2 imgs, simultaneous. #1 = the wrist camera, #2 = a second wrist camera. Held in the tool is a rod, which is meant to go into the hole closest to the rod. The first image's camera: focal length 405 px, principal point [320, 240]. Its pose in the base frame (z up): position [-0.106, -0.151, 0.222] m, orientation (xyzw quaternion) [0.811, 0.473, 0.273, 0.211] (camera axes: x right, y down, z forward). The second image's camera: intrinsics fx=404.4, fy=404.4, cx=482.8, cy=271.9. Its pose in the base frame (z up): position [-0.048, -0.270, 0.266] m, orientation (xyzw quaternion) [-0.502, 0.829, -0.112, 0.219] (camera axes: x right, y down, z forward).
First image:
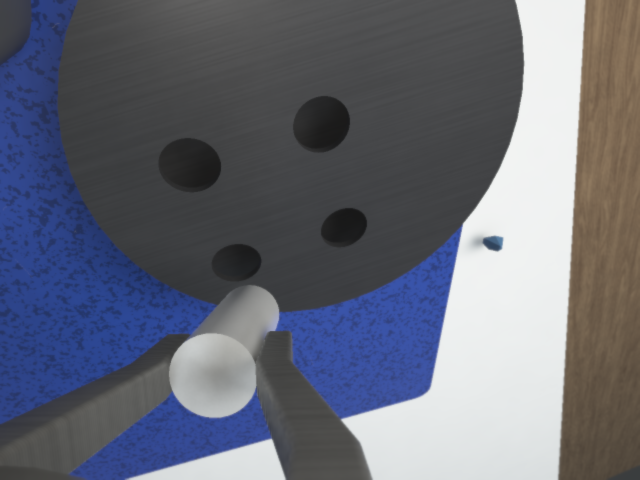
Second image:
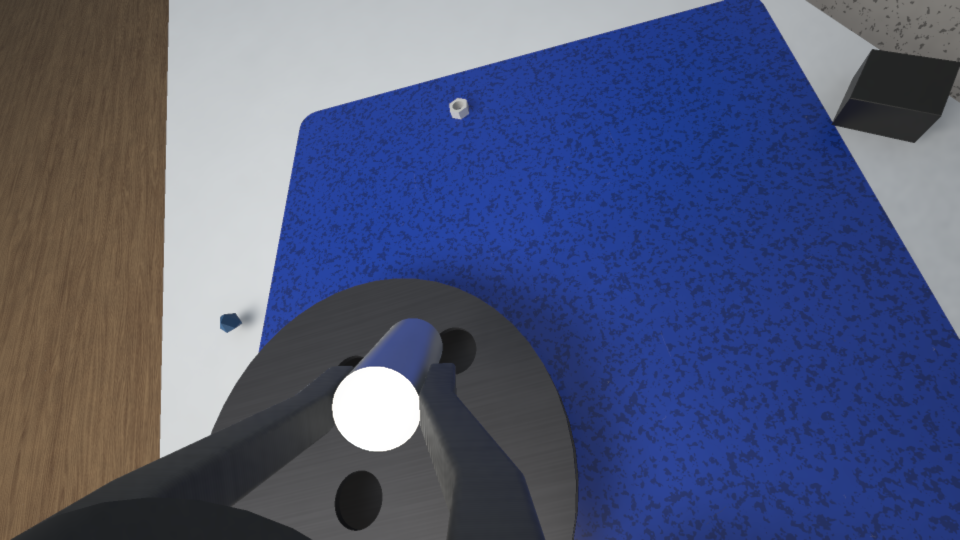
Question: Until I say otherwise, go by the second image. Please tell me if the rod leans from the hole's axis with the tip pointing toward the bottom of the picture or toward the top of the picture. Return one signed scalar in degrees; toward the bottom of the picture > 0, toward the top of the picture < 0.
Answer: -32
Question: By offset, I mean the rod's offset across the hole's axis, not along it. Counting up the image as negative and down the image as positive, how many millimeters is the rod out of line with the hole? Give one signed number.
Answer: +10 mm
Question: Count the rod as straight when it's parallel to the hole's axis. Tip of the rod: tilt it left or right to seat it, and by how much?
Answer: Right by 12°
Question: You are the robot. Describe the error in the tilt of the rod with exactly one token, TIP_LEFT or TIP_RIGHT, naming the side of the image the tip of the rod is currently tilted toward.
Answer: TIP_LEFT
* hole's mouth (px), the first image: [236, 263]
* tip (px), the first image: [249, 313]
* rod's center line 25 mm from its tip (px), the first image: [239, 331]
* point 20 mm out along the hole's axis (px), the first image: [239, 286]
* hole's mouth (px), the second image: [453, 350]
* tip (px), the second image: [413, 346]
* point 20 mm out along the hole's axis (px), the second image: [442, 342]
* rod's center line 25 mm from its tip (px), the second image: [403, 364]
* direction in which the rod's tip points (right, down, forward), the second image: [0.00, -0.12, 0.99]
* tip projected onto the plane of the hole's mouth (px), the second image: [447, 367]
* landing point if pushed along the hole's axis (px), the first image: [240, 249]
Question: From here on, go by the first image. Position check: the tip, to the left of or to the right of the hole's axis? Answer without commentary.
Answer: right
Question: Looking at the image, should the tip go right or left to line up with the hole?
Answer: left
